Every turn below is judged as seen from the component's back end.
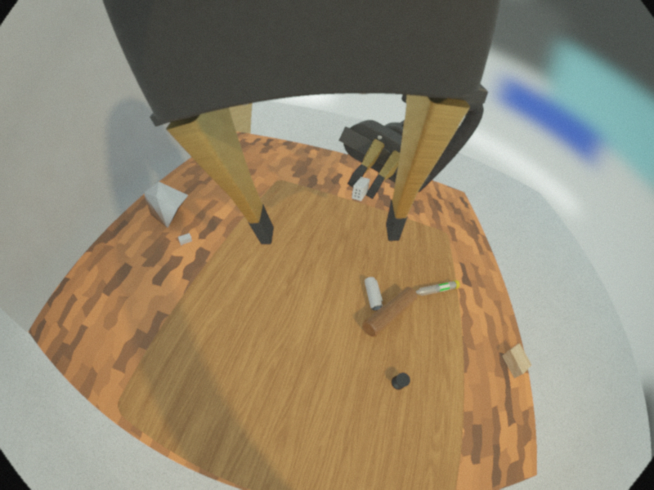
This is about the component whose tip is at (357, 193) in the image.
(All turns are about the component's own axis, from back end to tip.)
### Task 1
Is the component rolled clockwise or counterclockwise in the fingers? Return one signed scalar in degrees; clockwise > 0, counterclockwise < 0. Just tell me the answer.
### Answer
18

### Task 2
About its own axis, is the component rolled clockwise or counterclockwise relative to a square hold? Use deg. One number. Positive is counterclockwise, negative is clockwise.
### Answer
-18
